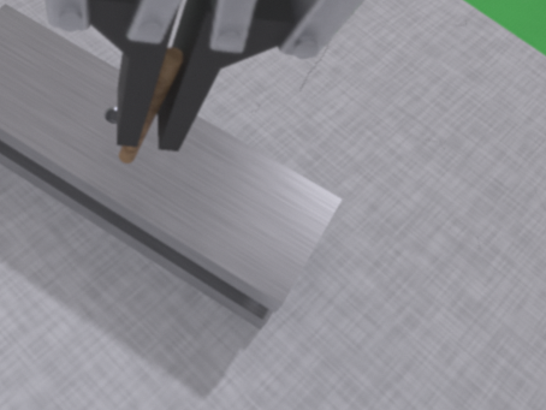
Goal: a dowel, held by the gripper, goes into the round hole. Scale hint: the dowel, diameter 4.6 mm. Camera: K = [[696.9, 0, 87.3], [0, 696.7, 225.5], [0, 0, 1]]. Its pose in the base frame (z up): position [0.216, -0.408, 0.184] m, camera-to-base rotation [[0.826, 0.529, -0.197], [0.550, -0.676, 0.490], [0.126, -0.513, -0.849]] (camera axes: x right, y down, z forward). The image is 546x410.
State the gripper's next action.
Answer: Tilt the dowel's top 4° left and 10° away from the camera, pivoting on its tip. Move the dowel 7 mm left and 27 mm away from the camera. Then push it straight in.
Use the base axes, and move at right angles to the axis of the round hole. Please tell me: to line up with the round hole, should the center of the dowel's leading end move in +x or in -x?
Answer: -x
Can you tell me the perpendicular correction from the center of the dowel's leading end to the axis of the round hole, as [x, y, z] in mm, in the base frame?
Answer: [-15.5, 22.6, 0.0]
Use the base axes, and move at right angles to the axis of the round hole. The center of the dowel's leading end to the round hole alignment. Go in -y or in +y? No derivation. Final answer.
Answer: +y
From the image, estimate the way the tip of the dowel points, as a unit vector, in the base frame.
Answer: [-0.12, 0.14, -0.98]
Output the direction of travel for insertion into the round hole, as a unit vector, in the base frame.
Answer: [0.00, 0.00, -1.00]
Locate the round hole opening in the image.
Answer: (114, 115)
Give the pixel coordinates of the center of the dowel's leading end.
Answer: (126, 155)
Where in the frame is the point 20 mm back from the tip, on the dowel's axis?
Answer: (143, 120)
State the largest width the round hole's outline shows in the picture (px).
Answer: 18
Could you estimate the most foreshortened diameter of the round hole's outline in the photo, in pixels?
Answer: 14
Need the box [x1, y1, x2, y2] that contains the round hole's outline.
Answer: [105, 108, 123, 122]
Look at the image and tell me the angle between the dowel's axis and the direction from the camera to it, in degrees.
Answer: 29
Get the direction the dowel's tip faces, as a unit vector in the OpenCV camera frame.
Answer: [-0.15, 0.35, 0.93]
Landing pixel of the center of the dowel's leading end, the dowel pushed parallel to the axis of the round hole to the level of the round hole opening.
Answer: (117, 188)
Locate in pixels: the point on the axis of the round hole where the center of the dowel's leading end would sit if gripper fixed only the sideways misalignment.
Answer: (122, 81)
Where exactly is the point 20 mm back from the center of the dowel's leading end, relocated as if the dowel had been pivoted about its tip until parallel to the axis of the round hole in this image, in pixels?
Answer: (140, 108)
